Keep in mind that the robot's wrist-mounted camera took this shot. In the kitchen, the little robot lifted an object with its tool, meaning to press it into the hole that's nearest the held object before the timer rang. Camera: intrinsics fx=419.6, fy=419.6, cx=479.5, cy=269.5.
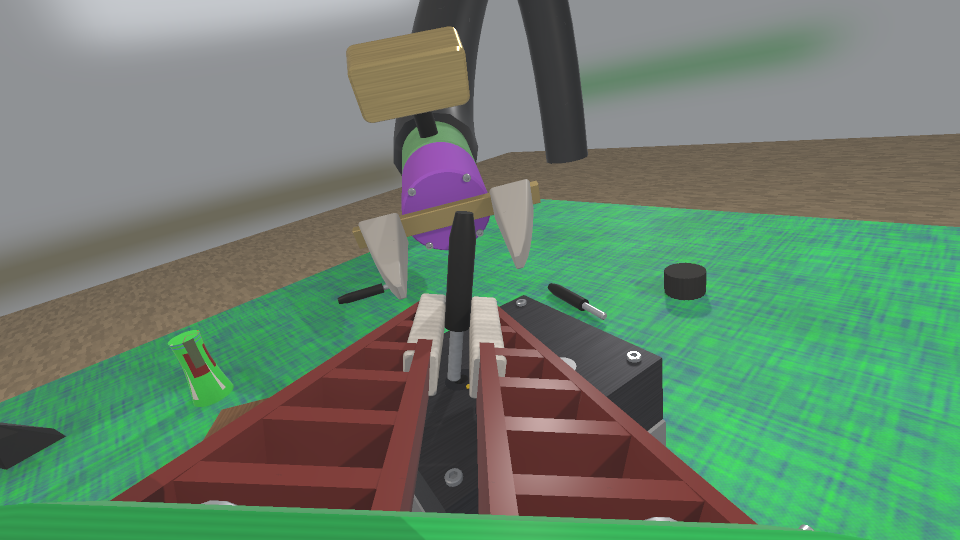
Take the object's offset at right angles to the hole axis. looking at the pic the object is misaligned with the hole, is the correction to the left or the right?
to the right
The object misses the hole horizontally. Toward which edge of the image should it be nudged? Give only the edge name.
right
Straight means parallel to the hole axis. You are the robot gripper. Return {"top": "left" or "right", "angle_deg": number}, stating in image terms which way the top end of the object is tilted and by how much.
{"top": "right", "angle_deg": 15}
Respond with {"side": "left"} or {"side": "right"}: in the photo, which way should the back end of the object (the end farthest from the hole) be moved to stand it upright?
{"side": "left"}
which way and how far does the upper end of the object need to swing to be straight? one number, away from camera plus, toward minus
-2°
